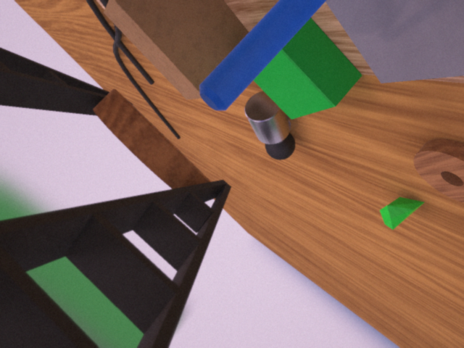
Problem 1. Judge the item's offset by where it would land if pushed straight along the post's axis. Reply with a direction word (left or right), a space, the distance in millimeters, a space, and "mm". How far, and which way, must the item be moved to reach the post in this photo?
right 1.8 mm
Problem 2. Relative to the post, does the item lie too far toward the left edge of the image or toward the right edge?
It lies too far toward the left edge.
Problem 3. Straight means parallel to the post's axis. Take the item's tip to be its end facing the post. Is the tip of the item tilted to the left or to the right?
The tip is tilted to the right.
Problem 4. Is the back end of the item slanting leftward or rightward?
It slants leftward.
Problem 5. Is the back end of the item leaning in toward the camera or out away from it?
away
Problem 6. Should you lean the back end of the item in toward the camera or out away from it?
toward
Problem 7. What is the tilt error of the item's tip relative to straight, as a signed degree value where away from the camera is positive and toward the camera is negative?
-7°
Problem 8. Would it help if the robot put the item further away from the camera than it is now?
No
